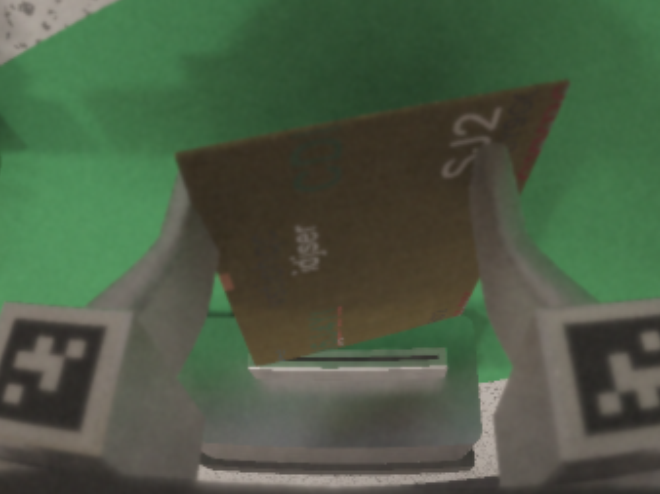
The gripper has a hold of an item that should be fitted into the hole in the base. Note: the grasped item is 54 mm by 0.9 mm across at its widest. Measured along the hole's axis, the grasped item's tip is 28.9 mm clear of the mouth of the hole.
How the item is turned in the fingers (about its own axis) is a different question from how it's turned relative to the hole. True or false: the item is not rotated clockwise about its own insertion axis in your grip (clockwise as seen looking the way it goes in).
True
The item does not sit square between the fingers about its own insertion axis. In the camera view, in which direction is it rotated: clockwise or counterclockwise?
Counterclockwise
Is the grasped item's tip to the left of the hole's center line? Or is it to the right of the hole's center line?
right
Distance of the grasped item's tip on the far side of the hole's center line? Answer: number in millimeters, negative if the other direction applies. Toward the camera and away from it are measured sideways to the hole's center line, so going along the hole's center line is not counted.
-5
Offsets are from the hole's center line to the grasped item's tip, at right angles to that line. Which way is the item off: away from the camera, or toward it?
toward
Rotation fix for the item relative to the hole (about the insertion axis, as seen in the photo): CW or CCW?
CW
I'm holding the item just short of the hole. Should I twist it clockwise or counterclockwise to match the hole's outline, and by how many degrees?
Clockwise, 16 degrees.
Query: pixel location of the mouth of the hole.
[347, 359]
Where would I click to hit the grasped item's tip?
[361, 340]
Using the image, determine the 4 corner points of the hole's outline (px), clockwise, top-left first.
[260, 356], [435, 354], [435, 359], [259, 360]
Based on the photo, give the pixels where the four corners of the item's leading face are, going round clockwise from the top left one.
[260, 362], [455, 313], [456, 316], [261, 366]
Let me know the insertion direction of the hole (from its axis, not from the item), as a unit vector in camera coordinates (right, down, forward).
[0.01, 0.60, 0.80]
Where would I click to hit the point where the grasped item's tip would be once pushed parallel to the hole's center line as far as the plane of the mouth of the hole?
[365, 372]
